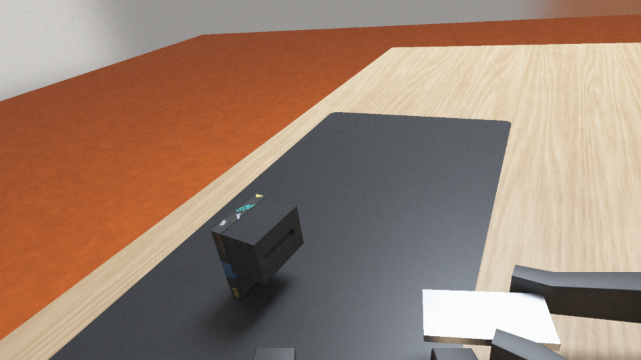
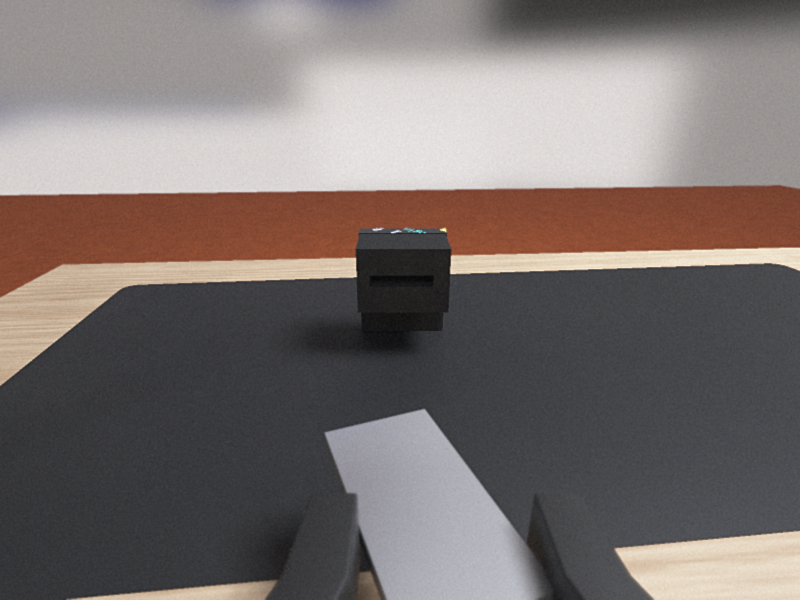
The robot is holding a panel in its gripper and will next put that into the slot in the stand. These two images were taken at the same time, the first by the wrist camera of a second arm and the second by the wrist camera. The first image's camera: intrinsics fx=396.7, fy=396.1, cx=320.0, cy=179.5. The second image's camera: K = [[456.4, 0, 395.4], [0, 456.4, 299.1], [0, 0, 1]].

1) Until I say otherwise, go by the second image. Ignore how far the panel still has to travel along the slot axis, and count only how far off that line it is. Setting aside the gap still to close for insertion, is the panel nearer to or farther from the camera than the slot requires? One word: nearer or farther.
farther
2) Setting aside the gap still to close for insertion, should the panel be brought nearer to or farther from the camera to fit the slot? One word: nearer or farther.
nearer
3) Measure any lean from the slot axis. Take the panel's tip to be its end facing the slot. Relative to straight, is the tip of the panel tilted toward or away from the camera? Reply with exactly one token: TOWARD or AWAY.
AWAY
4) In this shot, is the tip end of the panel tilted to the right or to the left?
It's tilted to the left.
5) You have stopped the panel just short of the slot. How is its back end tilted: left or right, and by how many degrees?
Right, 21.0°
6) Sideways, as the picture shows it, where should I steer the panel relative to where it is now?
Further right
